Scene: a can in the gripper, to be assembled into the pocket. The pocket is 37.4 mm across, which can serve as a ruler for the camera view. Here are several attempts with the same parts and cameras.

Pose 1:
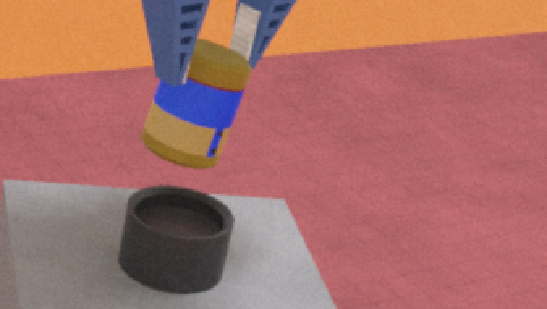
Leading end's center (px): (178, 153)
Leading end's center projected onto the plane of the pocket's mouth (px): (168, 202)

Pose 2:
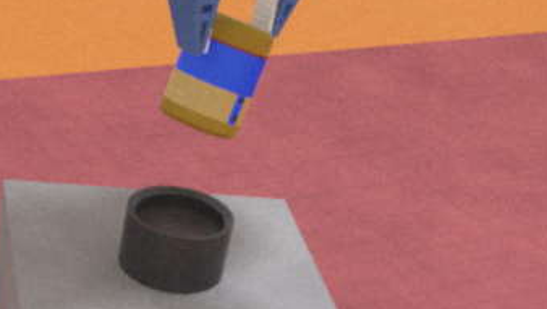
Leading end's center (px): (196, 125)
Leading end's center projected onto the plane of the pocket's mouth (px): (181, 202)

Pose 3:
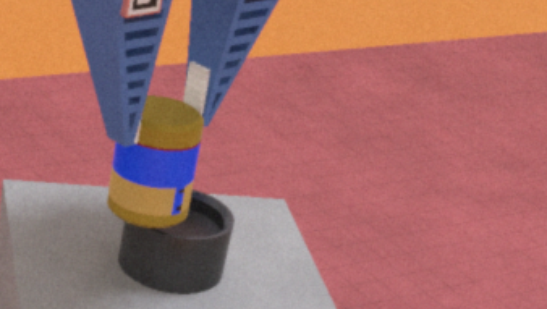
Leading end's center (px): (146, 211)
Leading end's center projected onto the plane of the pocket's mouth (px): (146, 215)

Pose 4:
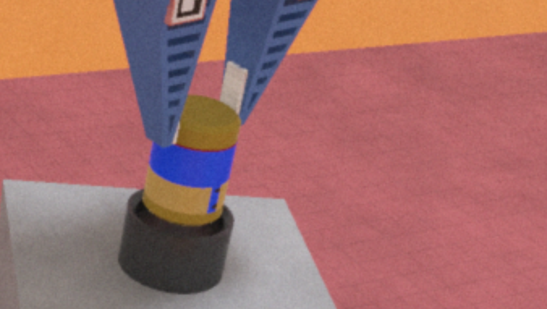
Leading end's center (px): (181, 208)
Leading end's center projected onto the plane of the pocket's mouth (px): (180, 211)

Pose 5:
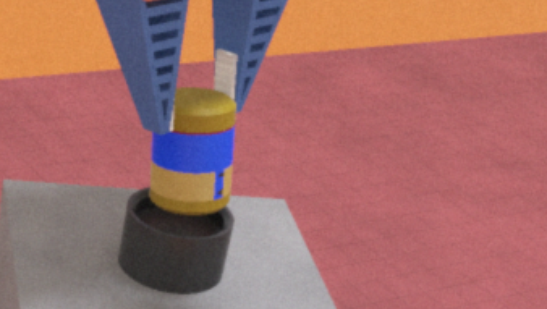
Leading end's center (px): (189, 201)
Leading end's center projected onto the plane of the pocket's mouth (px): (188, 209)

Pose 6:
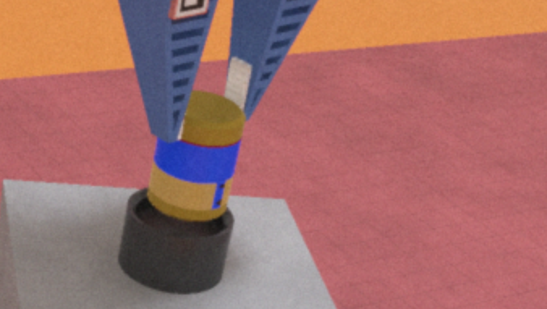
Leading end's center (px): (186, 204)
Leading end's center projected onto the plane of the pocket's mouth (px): (185, 210)
